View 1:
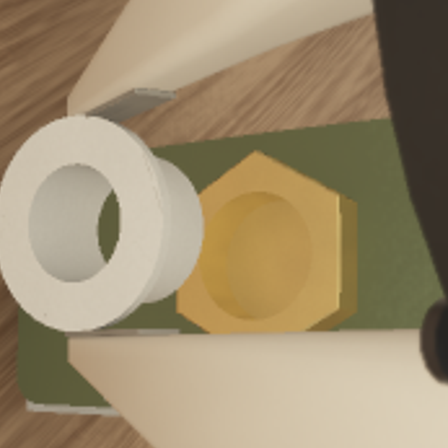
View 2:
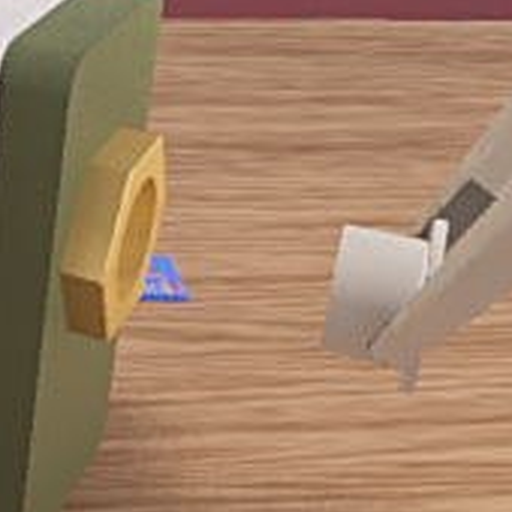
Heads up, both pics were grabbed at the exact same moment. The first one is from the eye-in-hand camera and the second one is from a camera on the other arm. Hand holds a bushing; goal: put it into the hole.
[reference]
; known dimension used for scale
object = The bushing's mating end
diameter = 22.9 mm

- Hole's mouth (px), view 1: (254,255)
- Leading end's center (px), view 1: (140,229)
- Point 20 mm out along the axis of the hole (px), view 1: (196,241)
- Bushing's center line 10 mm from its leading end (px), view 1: (101,225)
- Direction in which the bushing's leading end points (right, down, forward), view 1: [0.69, -0.03, 0.72]
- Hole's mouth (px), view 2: (136,239)
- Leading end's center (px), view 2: (332,287)
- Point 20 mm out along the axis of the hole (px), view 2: (242,265)
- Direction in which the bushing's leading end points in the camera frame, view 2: [-0.94, -0.20, 0.28]
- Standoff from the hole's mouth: 36.2 mm
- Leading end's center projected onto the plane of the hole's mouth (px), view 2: (136,238)
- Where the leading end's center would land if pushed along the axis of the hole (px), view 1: (254,256)
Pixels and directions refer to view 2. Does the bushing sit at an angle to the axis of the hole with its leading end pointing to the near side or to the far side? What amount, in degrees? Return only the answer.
4.1° to the near side
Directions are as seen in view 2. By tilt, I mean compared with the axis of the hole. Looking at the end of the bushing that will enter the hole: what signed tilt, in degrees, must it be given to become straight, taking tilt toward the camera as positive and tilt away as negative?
-4.1°
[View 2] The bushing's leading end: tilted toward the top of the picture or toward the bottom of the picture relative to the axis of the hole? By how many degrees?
1.9° down
